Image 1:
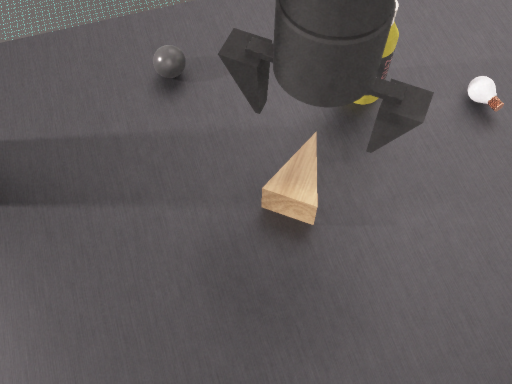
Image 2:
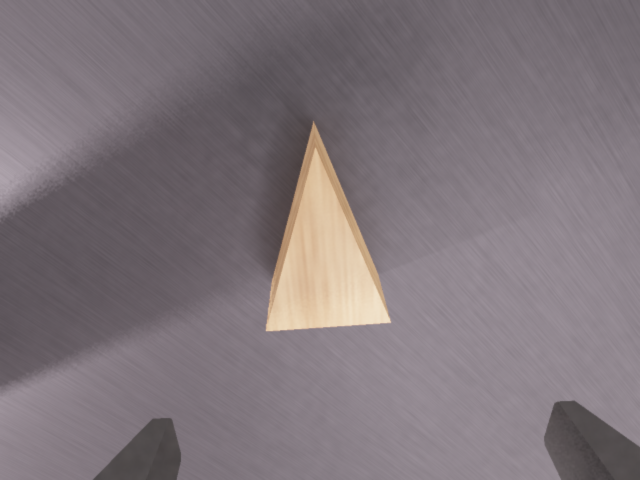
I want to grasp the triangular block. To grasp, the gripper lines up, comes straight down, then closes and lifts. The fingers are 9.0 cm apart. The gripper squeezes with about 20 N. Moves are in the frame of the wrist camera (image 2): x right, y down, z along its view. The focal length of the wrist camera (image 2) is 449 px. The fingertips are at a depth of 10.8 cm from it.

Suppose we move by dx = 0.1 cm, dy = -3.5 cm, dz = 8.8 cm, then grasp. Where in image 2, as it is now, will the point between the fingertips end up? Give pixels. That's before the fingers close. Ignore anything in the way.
(345, 264)

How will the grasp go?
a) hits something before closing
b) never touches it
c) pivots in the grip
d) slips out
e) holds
e

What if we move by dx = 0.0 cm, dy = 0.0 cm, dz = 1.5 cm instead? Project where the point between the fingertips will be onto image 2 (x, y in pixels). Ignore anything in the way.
(358, 404)
